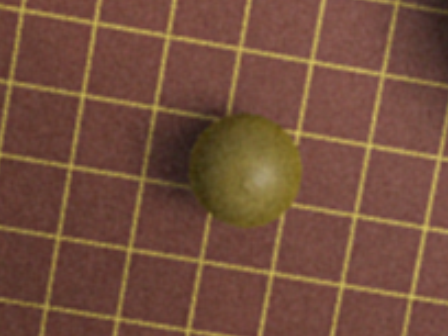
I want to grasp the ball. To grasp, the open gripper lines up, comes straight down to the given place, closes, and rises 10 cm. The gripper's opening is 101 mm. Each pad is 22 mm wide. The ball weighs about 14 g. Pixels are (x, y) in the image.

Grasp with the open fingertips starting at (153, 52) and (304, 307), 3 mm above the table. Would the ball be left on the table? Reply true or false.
false
